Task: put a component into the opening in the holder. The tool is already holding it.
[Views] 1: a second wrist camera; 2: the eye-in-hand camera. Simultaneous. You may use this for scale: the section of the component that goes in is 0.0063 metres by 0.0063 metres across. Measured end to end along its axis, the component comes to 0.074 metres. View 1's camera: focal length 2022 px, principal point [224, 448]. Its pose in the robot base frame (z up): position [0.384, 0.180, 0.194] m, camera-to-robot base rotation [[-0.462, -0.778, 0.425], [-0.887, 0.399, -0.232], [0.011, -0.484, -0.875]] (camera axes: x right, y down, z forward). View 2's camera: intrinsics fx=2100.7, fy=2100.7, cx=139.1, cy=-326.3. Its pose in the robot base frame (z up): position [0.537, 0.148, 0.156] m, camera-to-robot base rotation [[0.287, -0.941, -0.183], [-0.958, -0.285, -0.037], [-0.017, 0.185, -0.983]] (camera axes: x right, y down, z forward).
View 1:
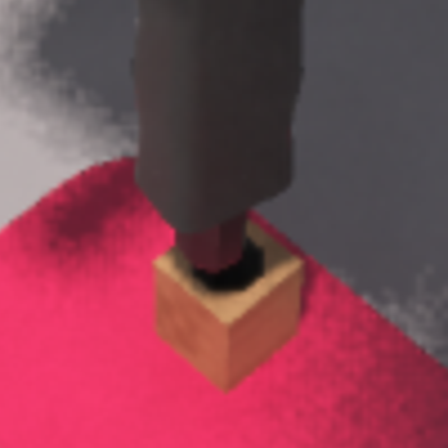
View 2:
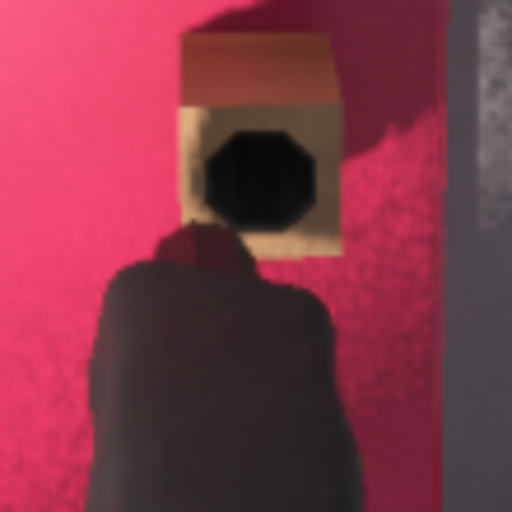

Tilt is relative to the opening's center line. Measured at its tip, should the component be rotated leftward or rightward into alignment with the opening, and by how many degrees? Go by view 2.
Rightward, 2°

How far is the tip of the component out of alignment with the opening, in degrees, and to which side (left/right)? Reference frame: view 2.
2 degrees, left

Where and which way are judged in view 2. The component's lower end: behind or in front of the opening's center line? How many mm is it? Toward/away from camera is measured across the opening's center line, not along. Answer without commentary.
1.3 mm behind

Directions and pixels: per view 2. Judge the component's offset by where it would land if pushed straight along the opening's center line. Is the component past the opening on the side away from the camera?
Yes

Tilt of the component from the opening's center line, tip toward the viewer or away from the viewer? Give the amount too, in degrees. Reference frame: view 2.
0 deg

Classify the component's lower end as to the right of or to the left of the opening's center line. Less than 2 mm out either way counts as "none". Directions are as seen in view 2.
Left
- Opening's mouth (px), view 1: [228, 262]
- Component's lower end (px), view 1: [210, 246]
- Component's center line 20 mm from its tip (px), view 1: [216, 109]
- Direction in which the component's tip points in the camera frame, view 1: [-0.03, 0.50, 0.86]
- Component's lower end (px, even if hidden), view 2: [201, 263]
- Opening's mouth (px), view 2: [261, 182]
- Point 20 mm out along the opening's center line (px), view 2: [275, 334]
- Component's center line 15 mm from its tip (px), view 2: [212, 390]
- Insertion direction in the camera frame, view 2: [0.02, -0.19, 0.98]
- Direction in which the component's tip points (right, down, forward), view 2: [-0.01, -0.18, 0.98]
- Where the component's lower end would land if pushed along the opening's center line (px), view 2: [200, 204]
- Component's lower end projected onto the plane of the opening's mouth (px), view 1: [210, 295]

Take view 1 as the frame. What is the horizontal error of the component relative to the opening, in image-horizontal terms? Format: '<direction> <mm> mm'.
left 1.7 mm

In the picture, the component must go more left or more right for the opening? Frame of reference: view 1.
More right
